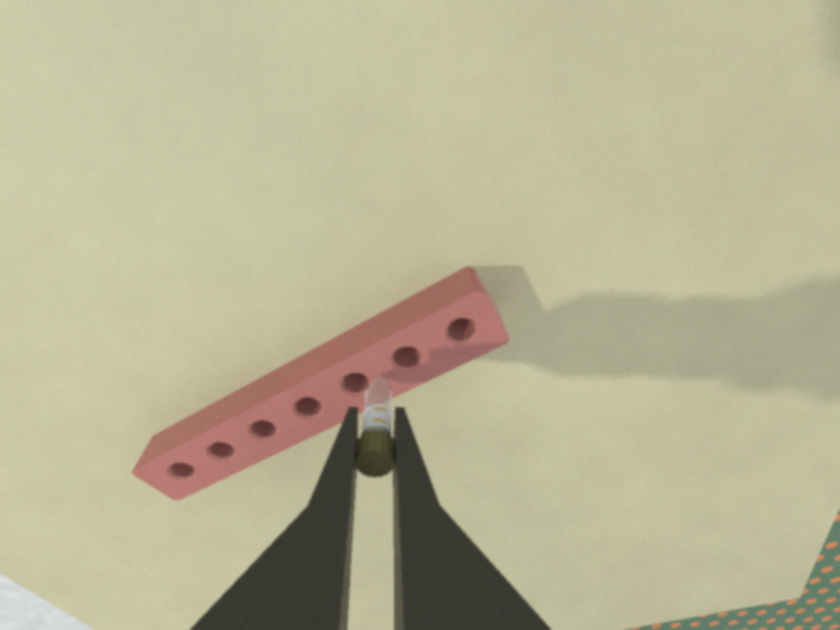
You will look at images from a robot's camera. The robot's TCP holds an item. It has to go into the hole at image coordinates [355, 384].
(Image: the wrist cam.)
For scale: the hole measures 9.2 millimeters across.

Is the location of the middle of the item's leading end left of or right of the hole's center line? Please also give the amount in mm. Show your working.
Tip at (379, 378), hole at (355, 384)
Gap along the axis ≈ 1.6 mm
Pushed straight in, it lands at (379, 375)
Its miss has a component of 23.3 px right
Scale that way ≈ 2.93 px/mm
Offset = 23.3 / 2.93 = 8.0 mm
Answer: 8.0 mm right

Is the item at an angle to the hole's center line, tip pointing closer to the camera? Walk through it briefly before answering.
Tip at (379, 378)
30 mm back along its center line: (375, 446)
If it were straight, that would be at (378, 450)
The difference has a component of 4.2 px closer to the camera
At about 2.41 px/mm, that's 4.2 / 2.41 = 1.7 mm
Its rear end leans asin(1.7 / 30) = 3° that way, so its tip points farther from the camera
Answer: No

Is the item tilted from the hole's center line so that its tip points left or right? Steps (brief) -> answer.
Tip at (379, 378)
30 mm back along its center line: (375, 446)
If it were straight, that would be at (378, 450)
The difference has a component of 2.9 px left
At about 3.6 px/mm, that's 2.9 / 3.6 = 0.8 mm
Its rear end leans asin(0.8 / 30) = 2° that way, so its tip points right
Answer: Right

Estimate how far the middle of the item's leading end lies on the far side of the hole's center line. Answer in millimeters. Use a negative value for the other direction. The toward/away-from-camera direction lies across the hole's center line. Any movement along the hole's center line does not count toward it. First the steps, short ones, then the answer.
Tip at (379, 378), hole at (355, 384)
Gap along the axis ≈ 1.6 mm
Pushed straight in, it lands at (379, 375)
Its miss has a component of 9.9 px closer to the camera
Scale that way ≈ 2.2 px/mm
Offset = 9.9 / 2.2 = 4.5 mm
Answer: -4.5

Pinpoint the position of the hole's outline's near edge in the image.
(356, 374)

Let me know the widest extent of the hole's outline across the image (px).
27

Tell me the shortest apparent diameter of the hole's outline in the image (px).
20

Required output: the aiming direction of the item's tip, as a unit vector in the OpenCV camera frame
[-0.03, -0.49, 0.87]

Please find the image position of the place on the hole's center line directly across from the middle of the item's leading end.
(355, 387)
